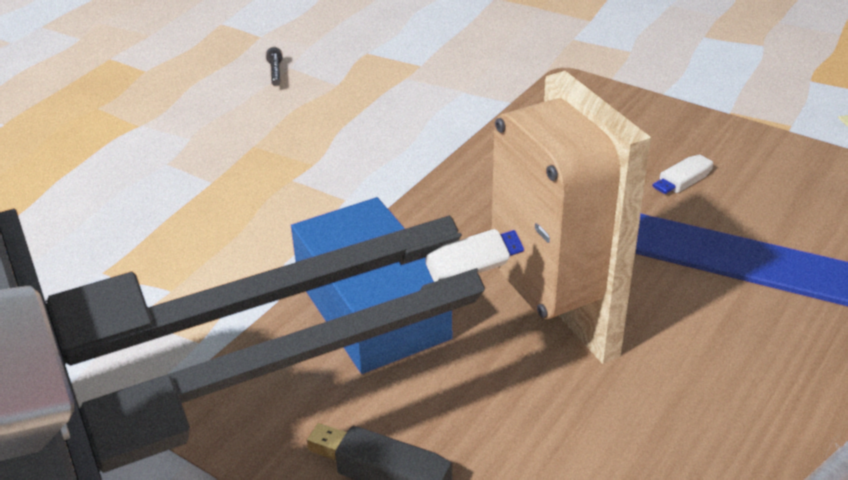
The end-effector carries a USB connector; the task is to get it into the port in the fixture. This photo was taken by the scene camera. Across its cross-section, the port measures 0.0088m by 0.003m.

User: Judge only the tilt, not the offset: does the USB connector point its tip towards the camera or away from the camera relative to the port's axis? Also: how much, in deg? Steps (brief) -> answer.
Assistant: Tip at (519, 240)
30 mm back along its center line: (438, 266)
If it were straight, that would be at (438, 268)
The difference has a component of 0.7 px towards the camera
At about 1.1 px/mm, that's 0.7 / 1.1 = 0.6 mm
Its back end leans asin(0.6 / 30) = 1° that way, so its tip points away from the camera
So: 1° away
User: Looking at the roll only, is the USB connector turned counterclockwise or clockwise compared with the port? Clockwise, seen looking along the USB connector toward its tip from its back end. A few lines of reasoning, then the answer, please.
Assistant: Across its tip, its midline runs from (513, 229) to (524, 251)
Matched to the port, that would run from (512, 233) to (525, 247)
So it's rolled about 30° clockwise
So: Clockwise
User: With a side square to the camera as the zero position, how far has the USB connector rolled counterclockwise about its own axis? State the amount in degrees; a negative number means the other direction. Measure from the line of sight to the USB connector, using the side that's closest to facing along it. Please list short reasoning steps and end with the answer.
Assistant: Across its tip, its midline runs from (513, 229) to (524, 251)
Square to the camera, that would run from (515, 228) to (523, 252)
So it's rolled about 17° counterclockwise
So: 17
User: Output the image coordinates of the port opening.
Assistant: (542, 232)
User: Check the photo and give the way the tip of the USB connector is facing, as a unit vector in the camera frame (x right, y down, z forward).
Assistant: [0.89, -0.28, 0.36]
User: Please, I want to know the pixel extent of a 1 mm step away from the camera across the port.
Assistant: 1.4
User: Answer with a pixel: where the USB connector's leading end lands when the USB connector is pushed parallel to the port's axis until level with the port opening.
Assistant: (543, 232)
